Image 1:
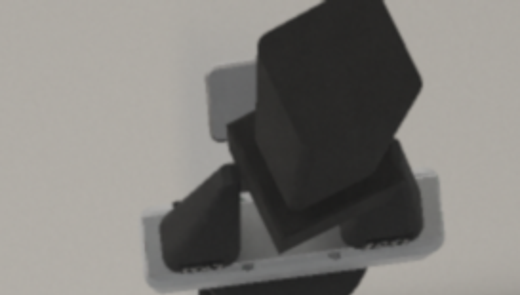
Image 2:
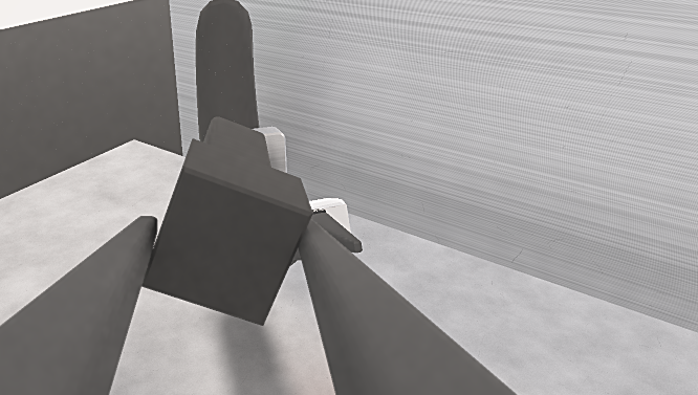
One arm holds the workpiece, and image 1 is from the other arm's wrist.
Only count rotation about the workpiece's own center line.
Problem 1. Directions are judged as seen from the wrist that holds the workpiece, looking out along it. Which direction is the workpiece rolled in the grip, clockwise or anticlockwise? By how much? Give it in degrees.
19° clockwise
